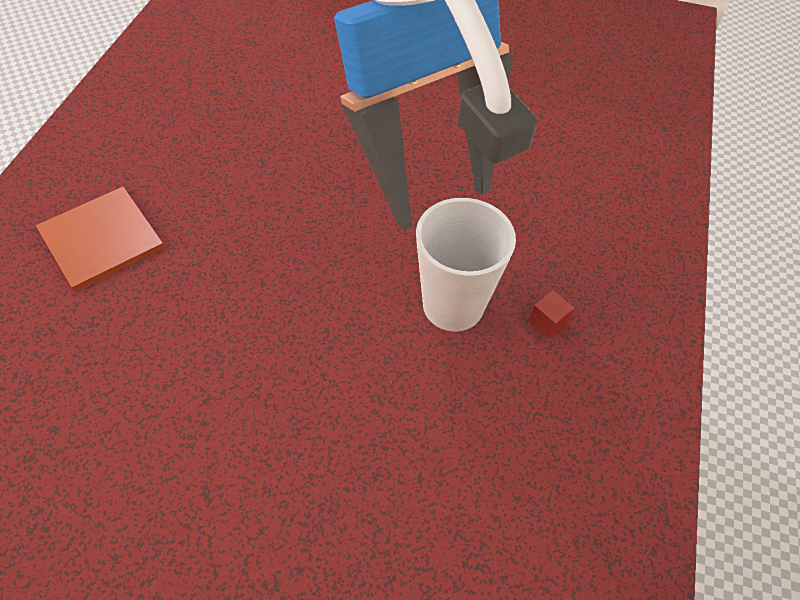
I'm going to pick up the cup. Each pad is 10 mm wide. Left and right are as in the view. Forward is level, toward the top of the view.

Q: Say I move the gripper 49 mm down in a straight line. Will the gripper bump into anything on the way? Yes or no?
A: No
